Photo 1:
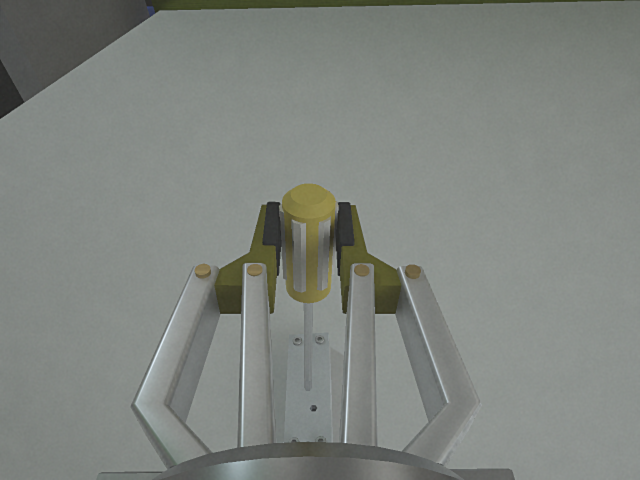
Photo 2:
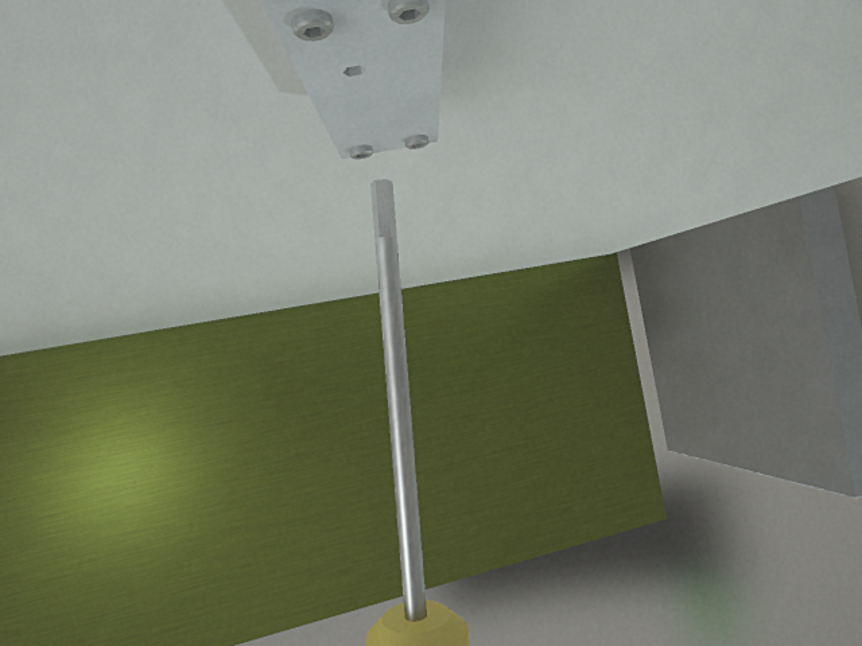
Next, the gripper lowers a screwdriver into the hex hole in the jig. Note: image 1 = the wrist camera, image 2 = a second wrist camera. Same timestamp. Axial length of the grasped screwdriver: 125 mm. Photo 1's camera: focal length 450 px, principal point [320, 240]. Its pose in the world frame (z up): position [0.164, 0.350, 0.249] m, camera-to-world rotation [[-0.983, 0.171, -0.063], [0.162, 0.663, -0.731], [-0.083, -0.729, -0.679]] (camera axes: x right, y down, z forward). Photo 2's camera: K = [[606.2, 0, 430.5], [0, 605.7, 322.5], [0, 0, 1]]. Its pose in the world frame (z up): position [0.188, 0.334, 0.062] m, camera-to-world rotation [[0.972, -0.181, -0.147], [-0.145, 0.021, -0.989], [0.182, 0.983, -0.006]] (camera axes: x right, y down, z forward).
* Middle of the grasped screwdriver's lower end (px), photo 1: [308, 388]
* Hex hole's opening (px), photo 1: [313, 408]
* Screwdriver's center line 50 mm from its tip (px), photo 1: [308, 329]
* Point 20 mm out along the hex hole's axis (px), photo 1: [309, 389]
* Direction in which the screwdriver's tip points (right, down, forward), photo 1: [-0.02, 0.74, 0.68]
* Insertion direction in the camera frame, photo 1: [0.08, 0.73, 0.68]
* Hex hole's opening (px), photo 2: [354, 71]
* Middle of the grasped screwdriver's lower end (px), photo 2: [381, 181]
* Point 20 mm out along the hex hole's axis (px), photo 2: [375, 184]
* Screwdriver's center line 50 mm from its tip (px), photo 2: [404, 466]
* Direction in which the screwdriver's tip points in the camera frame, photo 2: [-0.08, -1.00, 0.00]
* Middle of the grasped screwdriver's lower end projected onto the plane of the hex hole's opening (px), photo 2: [361, 73]
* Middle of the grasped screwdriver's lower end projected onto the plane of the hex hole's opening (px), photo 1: [311, 406]

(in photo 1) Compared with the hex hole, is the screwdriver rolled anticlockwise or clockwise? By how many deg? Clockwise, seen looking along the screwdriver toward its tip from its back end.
Unclear from this view: somewhere between 24° clockwise and 5° anticlockwise. I'd look again from closer, or from another side.

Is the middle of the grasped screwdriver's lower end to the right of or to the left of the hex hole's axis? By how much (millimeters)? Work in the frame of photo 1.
Left, 1 mm

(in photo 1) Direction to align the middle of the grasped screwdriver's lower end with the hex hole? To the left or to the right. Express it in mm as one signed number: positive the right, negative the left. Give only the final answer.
+1

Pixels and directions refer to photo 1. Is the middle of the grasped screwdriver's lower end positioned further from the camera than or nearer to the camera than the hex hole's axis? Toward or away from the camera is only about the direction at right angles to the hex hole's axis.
Further

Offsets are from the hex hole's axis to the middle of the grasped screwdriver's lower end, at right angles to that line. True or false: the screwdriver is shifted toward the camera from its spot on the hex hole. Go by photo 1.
False
